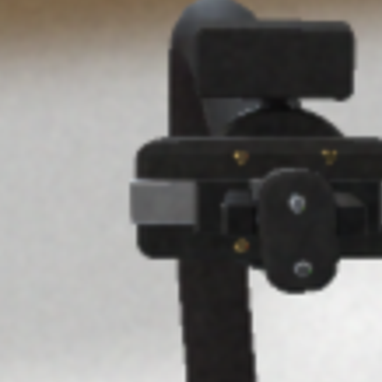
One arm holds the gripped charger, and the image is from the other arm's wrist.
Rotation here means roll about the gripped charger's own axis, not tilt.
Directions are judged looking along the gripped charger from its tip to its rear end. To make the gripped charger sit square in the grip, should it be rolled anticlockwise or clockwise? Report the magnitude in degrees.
5° clockwise

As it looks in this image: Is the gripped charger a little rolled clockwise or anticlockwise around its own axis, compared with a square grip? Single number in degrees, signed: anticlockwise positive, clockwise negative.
+5

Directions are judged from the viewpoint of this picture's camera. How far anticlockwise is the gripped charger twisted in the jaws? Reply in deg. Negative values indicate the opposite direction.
+5

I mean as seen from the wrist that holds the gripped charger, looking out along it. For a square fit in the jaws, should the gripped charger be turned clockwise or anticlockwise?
Anticlockwise
